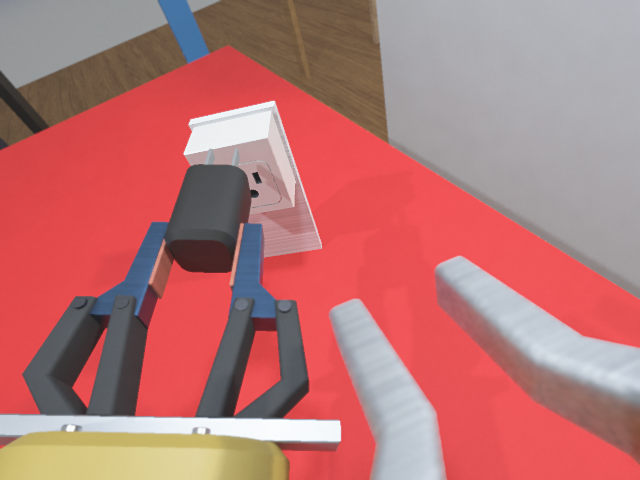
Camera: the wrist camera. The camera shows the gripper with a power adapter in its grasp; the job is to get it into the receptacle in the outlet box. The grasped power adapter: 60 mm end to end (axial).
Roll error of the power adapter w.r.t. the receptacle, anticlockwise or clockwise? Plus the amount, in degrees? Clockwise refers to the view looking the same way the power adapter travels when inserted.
clockwise, 14 degrees
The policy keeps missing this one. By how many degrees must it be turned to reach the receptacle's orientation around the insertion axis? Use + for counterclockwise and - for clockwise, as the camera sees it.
14°
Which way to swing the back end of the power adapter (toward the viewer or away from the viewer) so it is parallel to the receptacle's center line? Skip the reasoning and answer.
toward
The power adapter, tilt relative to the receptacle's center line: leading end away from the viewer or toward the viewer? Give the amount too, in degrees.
toward, 4 degrees
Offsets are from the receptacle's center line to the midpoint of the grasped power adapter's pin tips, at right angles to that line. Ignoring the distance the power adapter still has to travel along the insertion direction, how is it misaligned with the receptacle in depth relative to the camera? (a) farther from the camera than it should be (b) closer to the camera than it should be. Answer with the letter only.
b
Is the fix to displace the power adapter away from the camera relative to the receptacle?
Yes
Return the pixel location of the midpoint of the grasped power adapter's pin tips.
(226, 161)
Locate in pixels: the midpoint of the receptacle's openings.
(249, 186)
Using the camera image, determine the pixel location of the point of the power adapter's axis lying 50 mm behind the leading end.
(207, 238)
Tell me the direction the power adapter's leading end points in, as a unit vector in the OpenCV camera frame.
[0.01, -0.78, 0.62]
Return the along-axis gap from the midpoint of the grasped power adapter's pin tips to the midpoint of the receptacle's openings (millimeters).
11.6 mm
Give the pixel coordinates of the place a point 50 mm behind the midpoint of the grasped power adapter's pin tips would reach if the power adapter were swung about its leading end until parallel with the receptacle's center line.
(208, 233)
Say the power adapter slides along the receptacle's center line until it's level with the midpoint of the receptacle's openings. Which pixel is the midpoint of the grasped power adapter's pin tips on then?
(230, 147)
